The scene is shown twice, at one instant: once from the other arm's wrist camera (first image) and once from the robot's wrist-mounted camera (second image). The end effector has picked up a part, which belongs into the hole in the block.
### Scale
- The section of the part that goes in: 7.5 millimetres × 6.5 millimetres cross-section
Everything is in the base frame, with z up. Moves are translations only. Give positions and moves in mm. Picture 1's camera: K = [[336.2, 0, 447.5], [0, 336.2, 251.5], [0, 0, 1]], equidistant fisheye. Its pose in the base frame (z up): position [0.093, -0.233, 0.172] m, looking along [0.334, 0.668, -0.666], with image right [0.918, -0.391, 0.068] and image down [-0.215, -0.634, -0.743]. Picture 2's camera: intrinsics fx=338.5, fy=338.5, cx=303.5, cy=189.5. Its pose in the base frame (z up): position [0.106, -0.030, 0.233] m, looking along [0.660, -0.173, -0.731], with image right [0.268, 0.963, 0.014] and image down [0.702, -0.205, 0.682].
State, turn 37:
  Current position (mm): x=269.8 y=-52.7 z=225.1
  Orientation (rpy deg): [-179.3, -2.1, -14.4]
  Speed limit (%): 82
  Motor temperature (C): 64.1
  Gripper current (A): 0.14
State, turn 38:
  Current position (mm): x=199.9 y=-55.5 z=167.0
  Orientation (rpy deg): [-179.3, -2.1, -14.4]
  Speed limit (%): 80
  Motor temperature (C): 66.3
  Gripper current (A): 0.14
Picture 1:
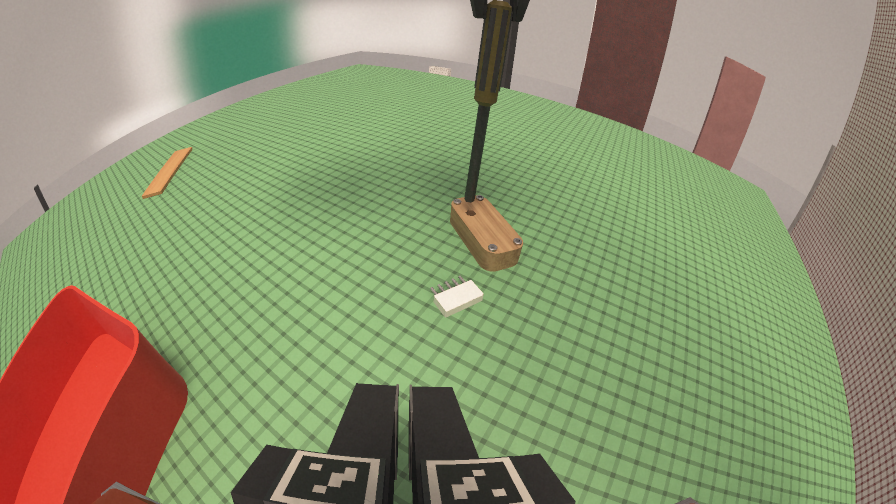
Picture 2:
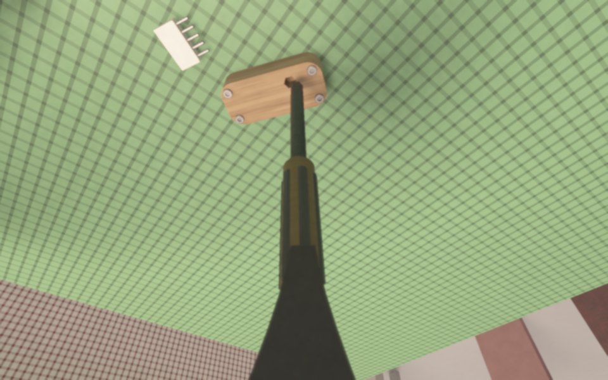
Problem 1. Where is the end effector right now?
x=199.9 y=-55.5 z=167.0
